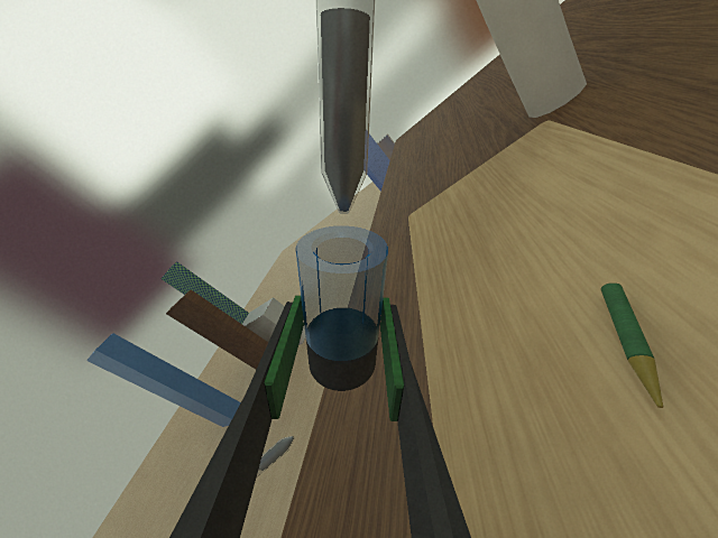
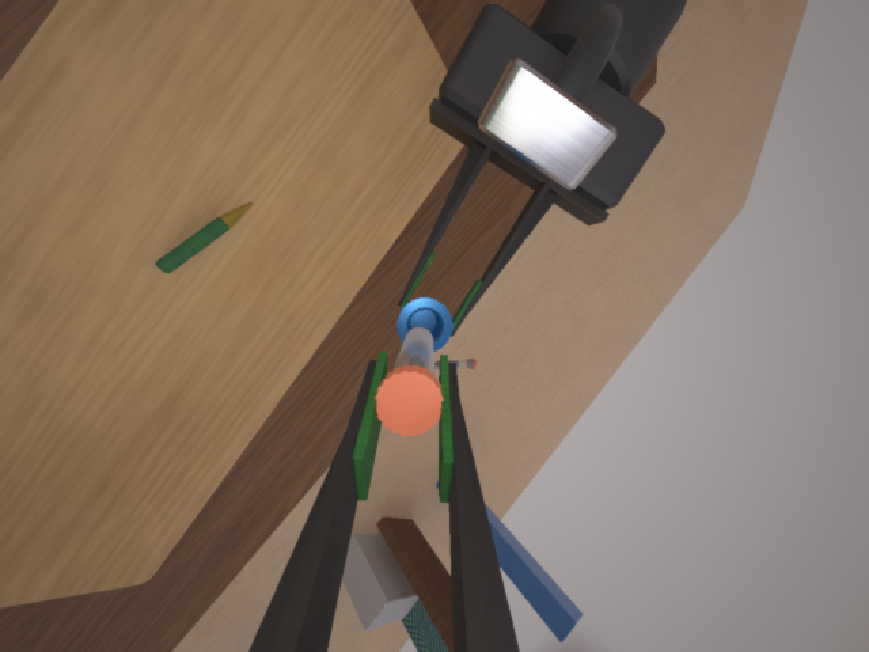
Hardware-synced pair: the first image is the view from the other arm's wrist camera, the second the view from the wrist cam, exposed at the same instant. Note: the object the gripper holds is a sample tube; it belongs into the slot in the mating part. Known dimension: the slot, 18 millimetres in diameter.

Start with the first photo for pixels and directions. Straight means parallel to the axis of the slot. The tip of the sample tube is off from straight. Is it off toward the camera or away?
toward

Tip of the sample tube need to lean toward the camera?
No

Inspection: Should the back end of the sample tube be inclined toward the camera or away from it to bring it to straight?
The back end should be inclined 6° toward the camera.

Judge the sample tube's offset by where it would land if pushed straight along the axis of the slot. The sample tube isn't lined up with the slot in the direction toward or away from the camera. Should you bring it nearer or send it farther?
Nearer
